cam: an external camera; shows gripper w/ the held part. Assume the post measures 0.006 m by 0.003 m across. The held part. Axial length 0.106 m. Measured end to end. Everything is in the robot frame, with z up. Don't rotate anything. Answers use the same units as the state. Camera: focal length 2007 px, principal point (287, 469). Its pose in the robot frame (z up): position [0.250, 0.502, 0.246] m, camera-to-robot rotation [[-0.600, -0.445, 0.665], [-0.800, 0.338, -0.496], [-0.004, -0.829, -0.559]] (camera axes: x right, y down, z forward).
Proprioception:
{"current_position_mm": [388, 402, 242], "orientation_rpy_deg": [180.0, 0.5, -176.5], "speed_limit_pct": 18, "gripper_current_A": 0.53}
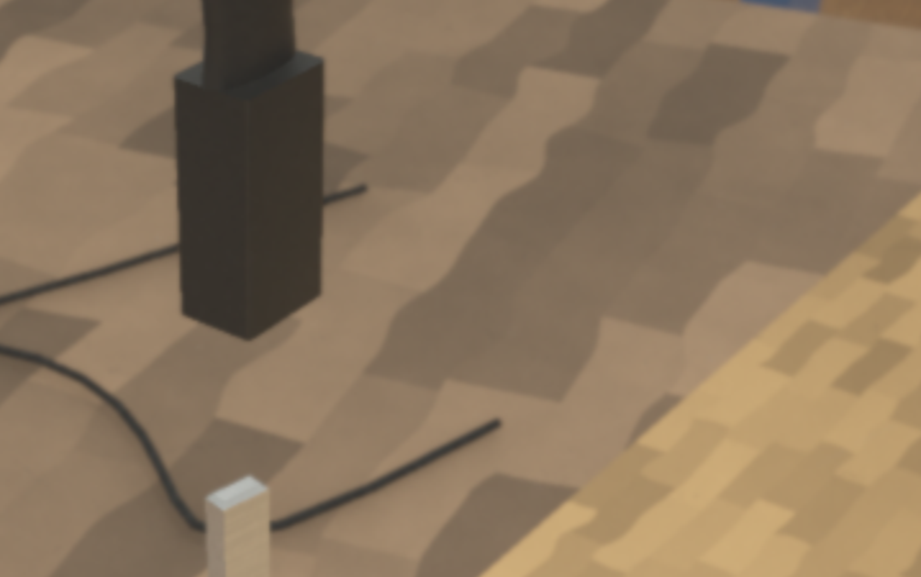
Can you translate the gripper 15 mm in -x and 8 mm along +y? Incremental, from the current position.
[-15, 8, 0]
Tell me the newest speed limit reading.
18%
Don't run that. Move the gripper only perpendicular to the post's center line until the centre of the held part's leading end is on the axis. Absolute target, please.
[389, 403, 242]
